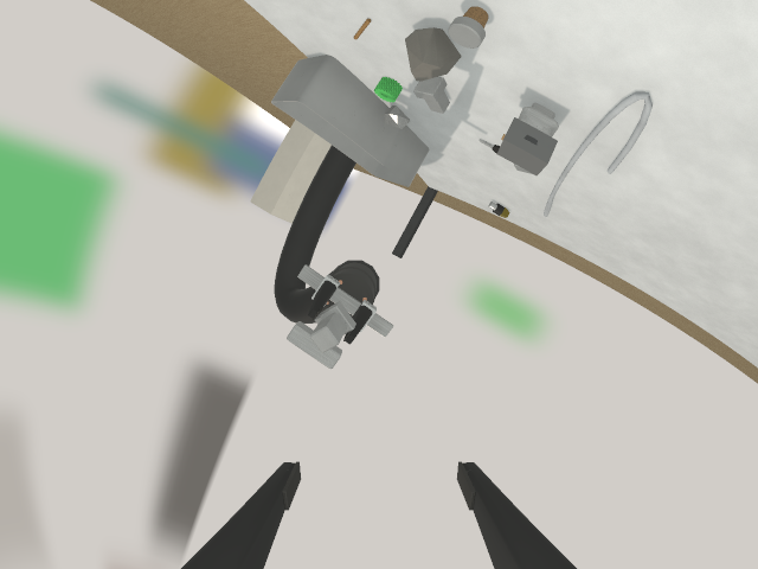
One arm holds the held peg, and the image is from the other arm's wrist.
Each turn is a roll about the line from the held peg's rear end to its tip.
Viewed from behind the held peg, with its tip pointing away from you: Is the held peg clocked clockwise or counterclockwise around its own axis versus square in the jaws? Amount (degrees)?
Counterclockwise, 21.6°
